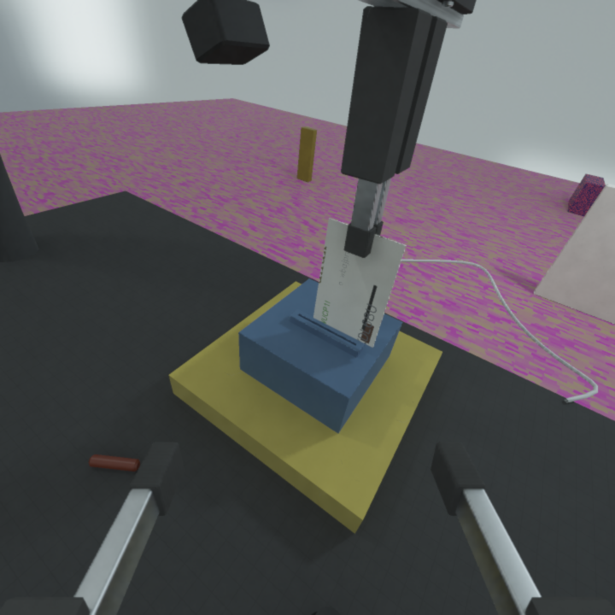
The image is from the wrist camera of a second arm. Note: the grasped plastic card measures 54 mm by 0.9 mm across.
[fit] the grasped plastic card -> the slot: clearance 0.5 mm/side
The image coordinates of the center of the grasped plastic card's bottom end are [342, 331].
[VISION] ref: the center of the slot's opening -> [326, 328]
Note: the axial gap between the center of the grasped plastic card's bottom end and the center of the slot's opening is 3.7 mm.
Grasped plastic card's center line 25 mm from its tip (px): [347, 306]
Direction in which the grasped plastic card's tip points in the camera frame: [-0.11, 0.79, 0.61]
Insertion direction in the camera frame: [-0.11, 0.77, 0.63]
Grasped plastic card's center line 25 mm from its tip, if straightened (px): [347, 307]
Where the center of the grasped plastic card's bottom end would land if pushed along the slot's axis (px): [341, 335]
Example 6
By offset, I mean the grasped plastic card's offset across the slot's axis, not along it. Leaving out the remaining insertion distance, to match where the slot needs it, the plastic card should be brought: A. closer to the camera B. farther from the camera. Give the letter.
B
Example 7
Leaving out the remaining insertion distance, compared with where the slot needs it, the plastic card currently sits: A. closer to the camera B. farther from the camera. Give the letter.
A
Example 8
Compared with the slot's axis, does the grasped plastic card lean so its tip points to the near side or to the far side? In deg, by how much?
2 degrees to the near side
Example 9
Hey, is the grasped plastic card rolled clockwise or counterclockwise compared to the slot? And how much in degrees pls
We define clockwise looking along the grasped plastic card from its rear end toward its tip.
0 degrees
